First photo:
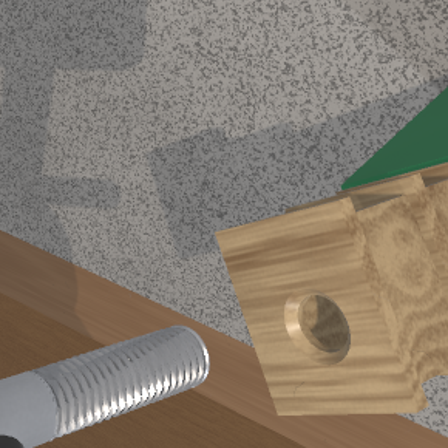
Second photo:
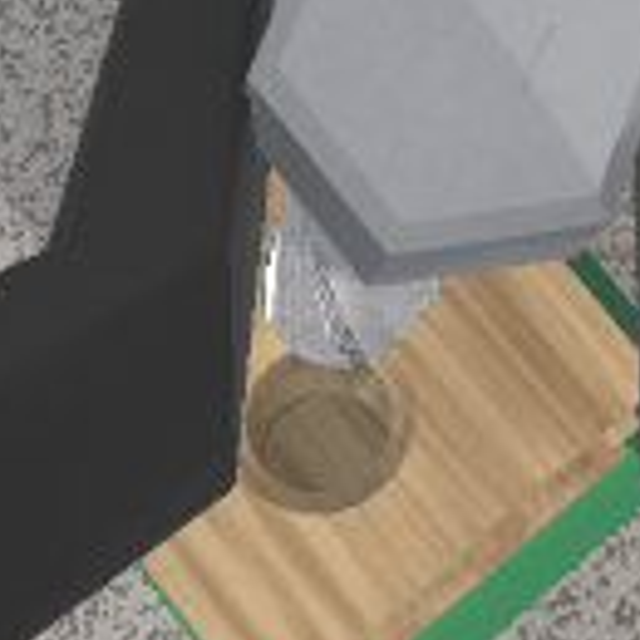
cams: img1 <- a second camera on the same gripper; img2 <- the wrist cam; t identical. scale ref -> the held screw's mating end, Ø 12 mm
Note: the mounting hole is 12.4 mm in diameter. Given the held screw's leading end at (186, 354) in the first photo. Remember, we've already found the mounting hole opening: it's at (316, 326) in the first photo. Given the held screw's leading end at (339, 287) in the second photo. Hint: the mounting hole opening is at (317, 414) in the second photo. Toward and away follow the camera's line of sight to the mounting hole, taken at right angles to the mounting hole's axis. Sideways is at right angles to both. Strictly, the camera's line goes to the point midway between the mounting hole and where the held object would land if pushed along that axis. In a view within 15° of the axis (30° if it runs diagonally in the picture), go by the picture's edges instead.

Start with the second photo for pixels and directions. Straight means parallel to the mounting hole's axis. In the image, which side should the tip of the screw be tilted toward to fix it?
Right
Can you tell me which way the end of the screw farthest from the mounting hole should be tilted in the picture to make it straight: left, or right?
Left
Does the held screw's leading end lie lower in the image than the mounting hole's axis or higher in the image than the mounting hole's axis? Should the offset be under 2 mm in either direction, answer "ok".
Higher
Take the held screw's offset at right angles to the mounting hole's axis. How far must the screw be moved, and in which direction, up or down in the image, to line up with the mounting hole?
4.0 mm down
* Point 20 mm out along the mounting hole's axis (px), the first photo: (253, 354)
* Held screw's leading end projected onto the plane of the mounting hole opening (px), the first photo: (303, 305)
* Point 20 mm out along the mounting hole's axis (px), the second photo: (308, 376)
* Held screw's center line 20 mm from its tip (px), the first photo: (114, 379)
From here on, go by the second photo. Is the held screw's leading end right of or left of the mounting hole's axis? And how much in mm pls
2.7 mm right
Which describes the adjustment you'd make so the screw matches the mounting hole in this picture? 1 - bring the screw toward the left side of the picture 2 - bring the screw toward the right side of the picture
1
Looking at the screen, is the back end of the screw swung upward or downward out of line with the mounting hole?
downward
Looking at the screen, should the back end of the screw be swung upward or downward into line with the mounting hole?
upward
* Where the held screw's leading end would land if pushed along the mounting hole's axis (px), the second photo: (351, 366)
